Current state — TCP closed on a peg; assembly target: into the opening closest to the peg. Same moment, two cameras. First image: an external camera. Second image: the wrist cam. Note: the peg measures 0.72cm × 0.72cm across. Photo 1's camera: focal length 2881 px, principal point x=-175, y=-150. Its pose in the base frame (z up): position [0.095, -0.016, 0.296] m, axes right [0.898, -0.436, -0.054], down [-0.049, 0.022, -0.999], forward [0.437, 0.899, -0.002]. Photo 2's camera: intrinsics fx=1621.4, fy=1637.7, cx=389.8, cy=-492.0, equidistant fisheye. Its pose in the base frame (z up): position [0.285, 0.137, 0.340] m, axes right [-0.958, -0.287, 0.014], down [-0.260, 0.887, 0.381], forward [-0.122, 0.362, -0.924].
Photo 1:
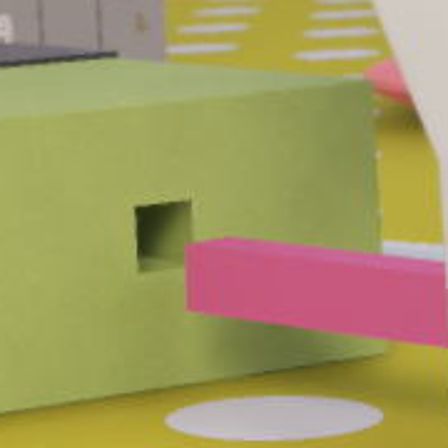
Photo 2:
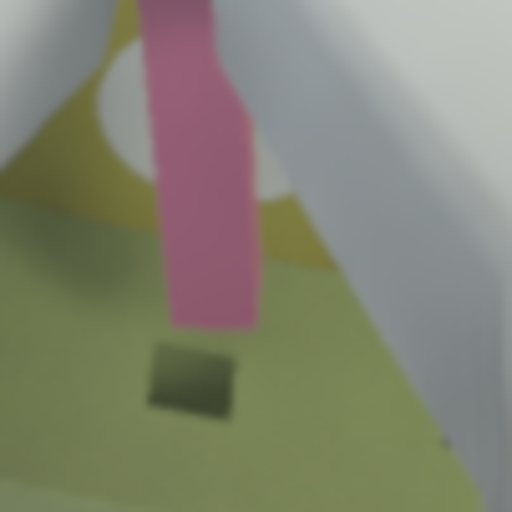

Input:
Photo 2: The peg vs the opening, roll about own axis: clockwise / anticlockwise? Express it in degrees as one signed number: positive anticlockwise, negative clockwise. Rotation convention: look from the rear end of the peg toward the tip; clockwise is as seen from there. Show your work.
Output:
Across its tip, its midline runs from x=175, y=296 to x=258, y=300
Matched to the opening, that would run from x=175, y=297 to x=258, y=299
So it's rolled about 1° clockwise
So: -1
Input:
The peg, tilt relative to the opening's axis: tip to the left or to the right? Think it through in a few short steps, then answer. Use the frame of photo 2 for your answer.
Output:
Tip at x=217, y=298
30 mm back along its center line: x=196, y=34
If it were straight, that would be at x=306, y=54
The difference has a component of 110.9 px to the left
At about 13.35 px/mm, that's 110.9 / 13.35 = 8.3 mm
Its rear end leans asin(8.3 / 30) = 16° that way, so its tip points to the right
So: right
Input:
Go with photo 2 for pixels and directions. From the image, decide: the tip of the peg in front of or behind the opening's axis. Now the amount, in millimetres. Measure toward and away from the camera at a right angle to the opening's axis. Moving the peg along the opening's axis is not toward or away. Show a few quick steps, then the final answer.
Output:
Photo 2: tip at x=217, y=298, opening at x=192, y=381
Photo 1: tip at x=207, y=273, opening at x=164, y=236
Let g be the gap along the axis, d the offset away from photo 2's camera, and s the offset to the right in photo 2
s ≈ -0.5 mm
In photo 2 it looks 7.6 mm out along the axis: 0.61 g + 0.79 d = 7.6
In photo 1 it looks 3.1 mm across the axis (down is positive): 1.0 d + 0.06 s = 3.1
Solving: g = 8.4 mm, d = 3.1 mm
So: behind, 3.1 mm
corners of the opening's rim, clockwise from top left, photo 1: x=134, y=206, x=191, y=199, x=195, y=266, x=138, y=273
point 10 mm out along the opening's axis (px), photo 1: x=215, y=245
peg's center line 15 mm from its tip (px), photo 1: x=318, y=287
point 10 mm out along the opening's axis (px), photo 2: x=217, y=315
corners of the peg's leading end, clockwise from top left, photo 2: x=179, y=267, x=261, y=270, x=256, y=331, x=171, y=327
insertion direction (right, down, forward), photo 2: [-0.29, 0.89, 0.36]
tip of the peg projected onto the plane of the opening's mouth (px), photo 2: x=196, y=354
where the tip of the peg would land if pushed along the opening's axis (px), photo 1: x=165, y=264
